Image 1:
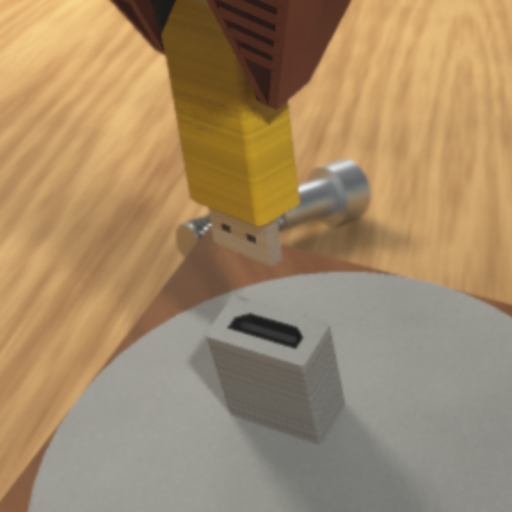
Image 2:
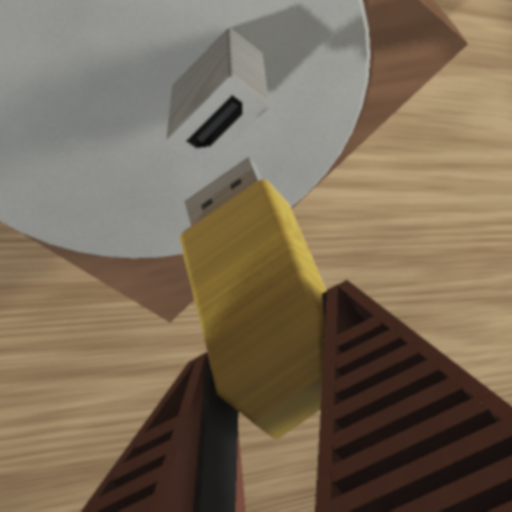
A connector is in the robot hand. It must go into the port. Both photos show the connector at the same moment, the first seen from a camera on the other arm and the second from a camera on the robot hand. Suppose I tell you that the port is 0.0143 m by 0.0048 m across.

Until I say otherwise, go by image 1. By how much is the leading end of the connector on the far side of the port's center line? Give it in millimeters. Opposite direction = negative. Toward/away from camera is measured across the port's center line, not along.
0.9

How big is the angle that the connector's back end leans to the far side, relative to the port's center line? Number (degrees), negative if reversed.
13

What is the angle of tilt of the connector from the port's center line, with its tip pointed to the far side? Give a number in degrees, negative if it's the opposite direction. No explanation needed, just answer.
-13

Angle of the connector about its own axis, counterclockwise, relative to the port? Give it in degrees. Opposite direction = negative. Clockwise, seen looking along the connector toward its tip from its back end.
-15

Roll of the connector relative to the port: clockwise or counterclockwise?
clockwise

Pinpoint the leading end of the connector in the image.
x=251, y=249

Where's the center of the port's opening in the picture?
x=267, y=329

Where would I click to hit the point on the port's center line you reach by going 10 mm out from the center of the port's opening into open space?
x=257, y=290

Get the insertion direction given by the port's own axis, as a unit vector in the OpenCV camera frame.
[0.17, 0.69, 0.70]

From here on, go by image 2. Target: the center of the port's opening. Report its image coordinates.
x=217, y=124

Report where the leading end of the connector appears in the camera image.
x=222, y=184

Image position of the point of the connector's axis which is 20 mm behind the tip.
x=251, y=268

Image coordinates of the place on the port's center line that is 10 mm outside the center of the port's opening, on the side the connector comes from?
x=217, y=152

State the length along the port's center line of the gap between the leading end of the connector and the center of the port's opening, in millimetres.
19.0

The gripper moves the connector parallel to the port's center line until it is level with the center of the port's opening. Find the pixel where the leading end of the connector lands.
x=221, y=127

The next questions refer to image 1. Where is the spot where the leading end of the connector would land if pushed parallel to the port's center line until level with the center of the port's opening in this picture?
x=270, y=324
